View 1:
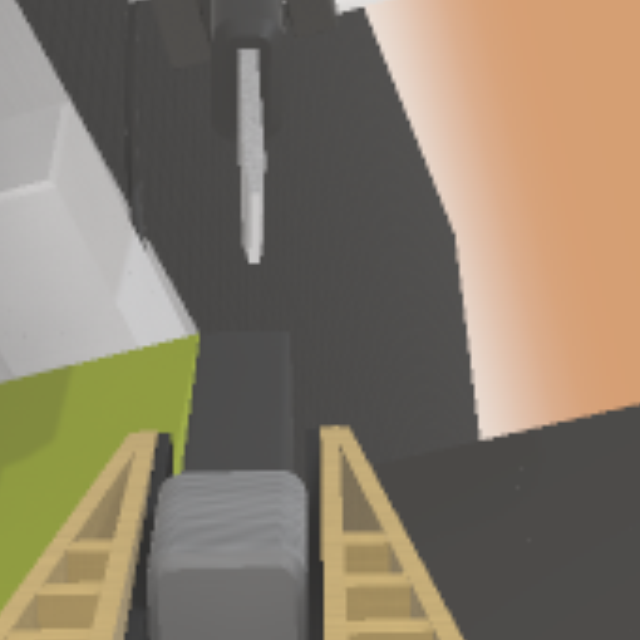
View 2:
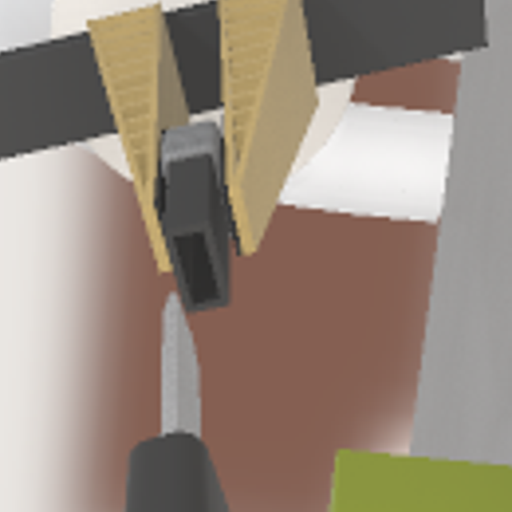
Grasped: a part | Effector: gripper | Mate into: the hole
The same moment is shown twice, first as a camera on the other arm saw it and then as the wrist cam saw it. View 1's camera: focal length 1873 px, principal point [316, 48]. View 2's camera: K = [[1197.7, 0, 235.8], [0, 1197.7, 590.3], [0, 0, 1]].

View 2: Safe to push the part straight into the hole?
Not yet. Swing the part's tail end 4 degrees to the far side, pivoting on its tip. Turn it 3 degrees clockwise, as seen from its tail end. Move the part 2.3 mm right and 6.8 mm to the far side. Then slide it straight in.
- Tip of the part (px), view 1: [255, 228]
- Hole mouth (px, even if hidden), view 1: [247, 412]
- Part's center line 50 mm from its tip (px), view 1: [247, 77]
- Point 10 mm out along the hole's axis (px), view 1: [250, 366]
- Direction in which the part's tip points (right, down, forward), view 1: [0.05, 0.31, -0.95]
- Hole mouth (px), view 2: [197, 268]
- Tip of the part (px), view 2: [181, 317]
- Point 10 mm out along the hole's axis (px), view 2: [196, 296]
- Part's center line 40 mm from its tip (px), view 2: [181, 455]
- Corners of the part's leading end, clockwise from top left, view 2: [169, 294], [176, 292], [192, 340], [185, 342]
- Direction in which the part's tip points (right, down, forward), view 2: [-0.04, -0.62, 0.78]
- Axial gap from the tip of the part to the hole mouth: 29.6 mm
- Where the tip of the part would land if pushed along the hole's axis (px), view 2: [185, 231]
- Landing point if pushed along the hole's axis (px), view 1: [247, 341]
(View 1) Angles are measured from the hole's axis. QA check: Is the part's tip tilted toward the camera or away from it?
The tip is tilted 3° away from the camera.
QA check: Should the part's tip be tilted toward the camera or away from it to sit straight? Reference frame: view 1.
The tip should be tilted 3° toward the camera.
